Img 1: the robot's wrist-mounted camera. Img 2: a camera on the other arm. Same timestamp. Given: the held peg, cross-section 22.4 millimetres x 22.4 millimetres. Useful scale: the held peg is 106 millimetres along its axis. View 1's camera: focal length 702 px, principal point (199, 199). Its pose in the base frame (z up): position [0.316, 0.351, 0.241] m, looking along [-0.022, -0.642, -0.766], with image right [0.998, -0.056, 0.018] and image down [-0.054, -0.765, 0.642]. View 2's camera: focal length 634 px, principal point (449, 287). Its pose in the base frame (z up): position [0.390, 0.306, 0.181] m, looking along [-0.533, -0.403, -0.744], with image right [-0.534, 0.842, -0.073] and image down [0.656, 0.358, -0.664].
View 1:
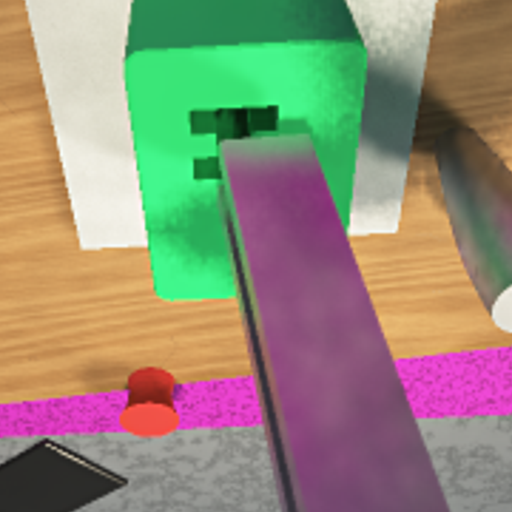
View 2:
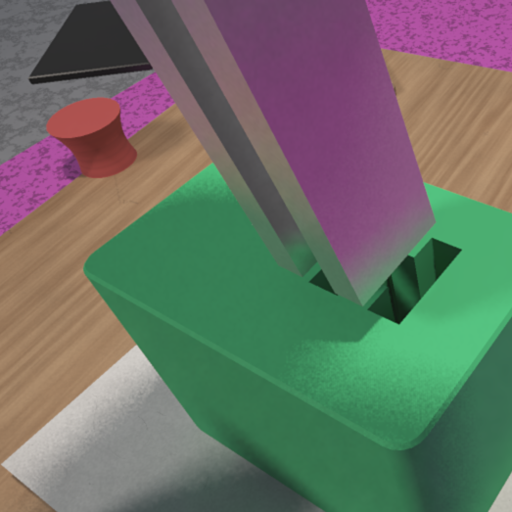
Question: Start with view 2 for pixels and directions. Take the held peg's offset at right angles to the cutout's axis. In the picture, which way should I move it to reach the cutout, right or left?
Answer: right
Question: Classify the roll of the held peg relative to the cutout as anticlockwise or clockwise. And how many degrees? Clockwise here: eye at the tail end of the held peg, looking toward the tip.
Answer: clockwise, 3°
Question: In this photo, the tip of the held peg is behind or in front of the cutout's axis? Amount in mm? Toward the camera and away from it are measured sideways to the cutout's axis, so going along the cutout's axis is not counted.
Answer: in front, 4 mm
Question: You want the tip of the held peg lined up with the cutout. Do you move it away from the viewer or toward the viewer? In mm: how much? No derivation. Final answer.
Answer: away, 4 mm
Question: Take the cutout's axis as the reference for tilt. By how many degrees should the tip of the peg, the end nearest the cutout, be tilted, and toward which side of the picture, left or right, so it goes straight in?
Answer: 8° to the left
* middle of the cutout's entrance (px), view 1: (234, 144)
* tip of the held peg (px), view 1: (261, 170)
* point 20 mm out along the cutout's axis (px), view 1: (239, 190)
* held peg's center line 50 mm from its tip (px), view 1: (306, 330)
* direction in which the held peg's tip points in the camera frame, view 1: [-0.13, -0.70, 0.70]
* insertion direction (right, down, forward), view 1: [-0.02, -0.64, 0.77]
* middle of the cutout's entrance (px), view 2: (386, 265)
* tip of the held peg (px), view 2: (356, 243)
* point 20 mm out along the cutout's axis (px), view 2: (370, 191)
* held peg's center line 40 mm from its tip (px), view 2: (268, 57)
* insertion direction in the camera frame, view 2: [0.07, 0.66, 0.74]
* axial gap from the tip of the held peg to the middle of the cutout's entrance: 12 mm
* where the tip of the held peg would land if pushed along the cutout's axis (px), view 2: (367, 284)
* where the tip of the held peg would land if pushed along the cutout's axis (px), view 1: (257, 144)
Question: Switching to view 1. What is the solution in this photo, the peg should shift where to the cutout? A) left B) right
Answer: A
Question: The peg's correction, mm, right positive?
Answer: -6 mm
